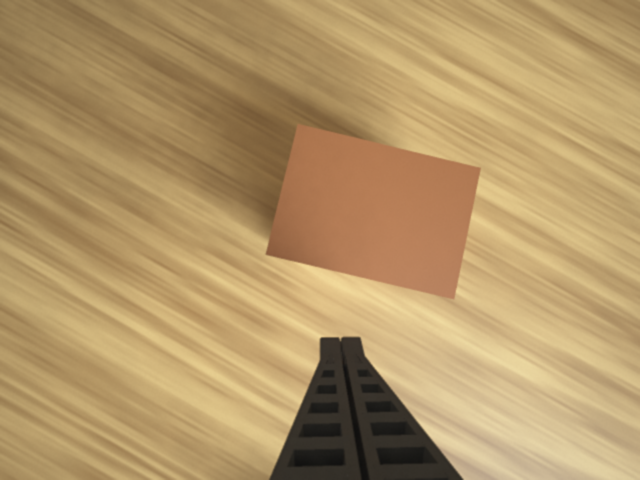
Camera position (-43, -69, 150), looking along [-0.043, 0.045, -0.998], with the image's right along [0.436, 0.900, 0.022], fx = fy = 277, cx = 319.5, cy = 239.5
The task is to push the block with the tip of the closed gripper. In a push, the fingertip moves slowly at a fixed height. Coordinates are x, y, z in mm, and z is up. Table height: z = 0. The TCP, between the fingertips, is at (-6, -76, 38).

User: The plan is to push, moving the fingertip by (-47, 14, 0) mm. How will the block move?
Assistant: It slides, and turns clockwise by about 25° (seen from above).
